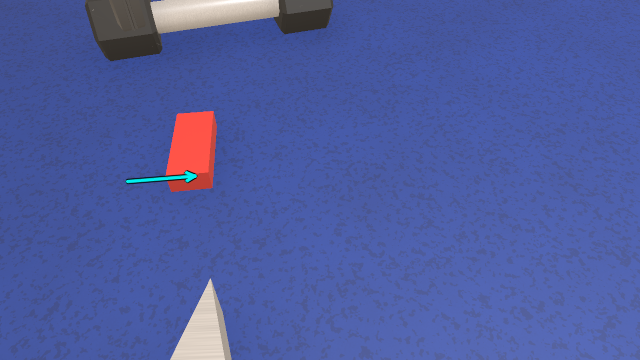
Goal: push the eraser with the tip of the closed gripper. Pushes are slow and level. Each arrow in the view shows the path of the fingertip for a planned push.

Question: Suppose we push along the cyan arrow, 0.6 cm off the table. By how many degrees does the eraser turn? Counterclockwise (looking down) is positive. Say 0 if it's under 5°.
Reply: 31
